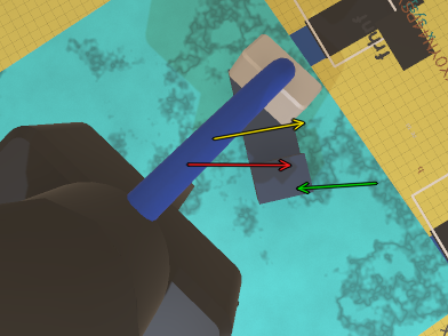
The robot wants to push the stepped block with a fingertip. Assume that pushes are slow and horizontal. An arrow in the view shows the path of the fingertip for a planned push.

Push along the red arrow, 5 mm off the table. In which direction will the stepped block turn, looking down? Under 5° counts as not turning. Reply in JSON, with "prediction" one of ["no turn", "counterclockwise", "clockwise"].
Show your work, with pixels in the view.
The push goes from (188, 164) to (289, 165).
In the view, it goes mostly right.
The center of mass is at (271, 144).
The push's line passes below the center of mass.
Pushing right, below the center of mass, turns it counterclockwise.
Answer: {"prediction": "counterclockwise"}
